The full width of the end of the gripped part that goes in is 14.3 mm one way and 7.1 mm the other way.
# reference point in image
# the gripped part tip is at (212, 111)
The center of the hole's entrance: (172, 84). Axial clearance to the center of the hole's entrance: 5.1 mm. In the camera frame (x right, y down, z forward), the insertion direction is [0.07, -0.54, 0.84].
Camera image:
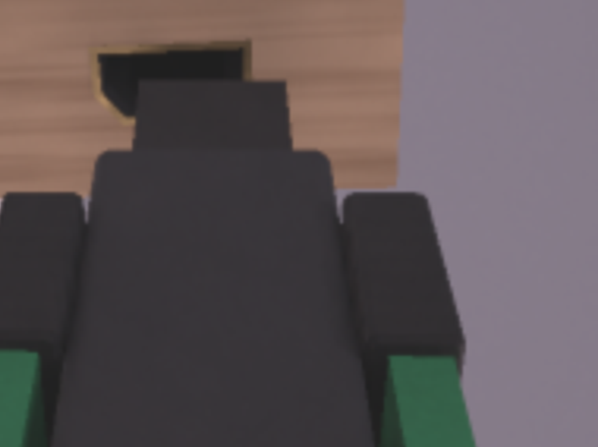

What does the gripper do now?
Twist the gripped part 3° counterclockwise, as seen from its back end. Shift the gripped part 4.1 mm left. Then guide it straight in.
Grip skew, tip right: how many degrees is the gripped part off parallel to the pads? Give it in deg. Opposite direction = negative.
0
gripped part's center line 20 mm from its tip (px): (212, 226)
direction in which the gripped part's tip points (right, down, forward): [0.06, -0.53, 0.85]
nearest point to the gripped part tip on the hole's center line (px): (170, 109)
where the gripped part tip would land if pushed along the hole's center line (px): (212, 86)
